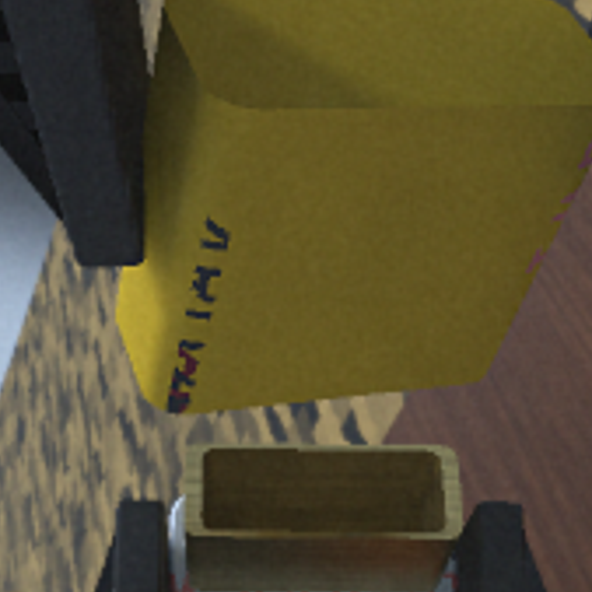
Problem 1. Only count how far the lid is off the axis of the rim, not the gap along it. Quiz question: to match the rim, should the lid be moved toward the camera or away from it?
Toward it
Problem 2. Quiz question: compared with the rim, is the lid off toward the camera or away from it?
Away from it
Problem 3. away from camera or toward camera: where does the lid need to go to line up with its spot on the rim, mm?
toward camera, 1.6 mm
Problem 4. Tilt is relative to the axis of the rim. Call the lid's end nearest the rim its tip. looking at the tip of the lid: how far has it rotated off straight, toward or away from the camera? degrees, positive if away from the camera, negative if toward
-13°
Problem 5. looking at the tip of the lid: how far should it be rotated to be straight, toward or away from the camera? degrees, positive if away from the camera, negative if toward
+13°
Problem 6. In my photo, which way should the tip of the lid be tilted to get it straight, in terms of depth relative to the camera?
Away from the camera
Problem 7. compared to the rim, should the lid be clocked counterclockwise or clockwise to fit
clockwise
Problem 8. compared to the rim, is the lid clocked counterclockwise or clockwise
counterclockwise
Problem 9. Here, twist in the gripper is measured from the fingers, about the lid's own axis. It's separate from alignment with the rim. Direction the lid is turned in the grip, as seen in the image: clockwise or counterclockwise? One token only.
counterclockwise
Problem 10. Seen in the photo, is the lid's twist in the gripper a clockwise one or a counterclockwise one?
It's a counterclockwise twist.
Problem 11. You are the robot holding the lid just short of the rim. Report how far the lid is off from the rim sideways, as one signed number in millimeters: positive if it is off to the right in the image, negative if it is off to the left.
-3.9 mm
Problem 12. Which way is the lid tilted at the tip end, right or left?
Left
